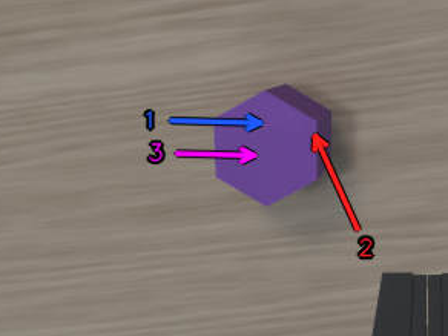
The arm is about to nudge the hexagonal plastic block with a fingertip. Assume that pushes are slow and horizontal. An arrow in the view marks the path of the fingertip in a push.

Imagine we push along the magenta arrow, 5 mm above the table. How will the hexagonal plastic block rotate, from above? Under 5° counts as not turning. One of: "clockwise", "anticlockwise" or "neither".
anticlockwise
